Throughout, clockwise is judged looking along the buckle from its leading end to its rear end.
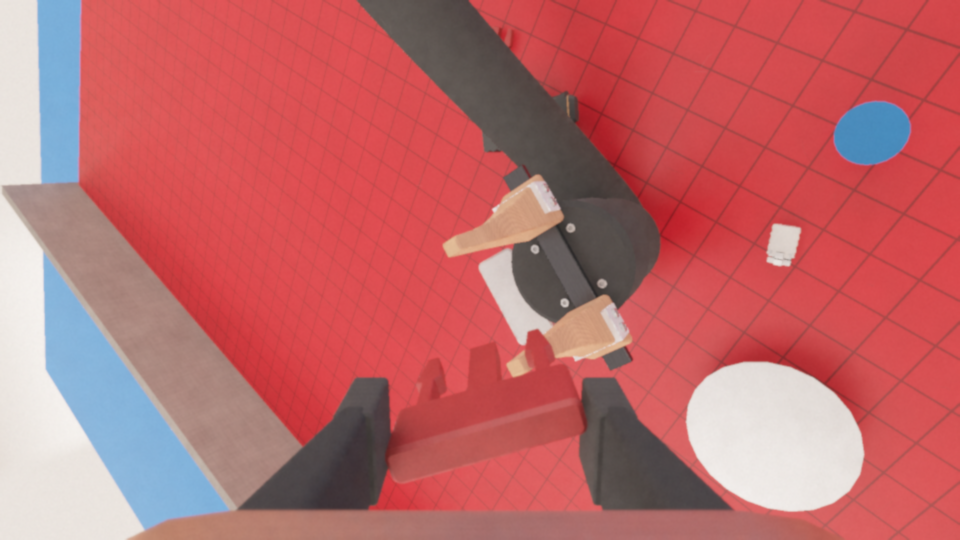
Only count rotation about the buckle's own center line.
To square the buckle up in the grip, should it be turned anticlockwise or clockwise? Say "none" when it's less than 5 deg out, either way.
anticlockwise
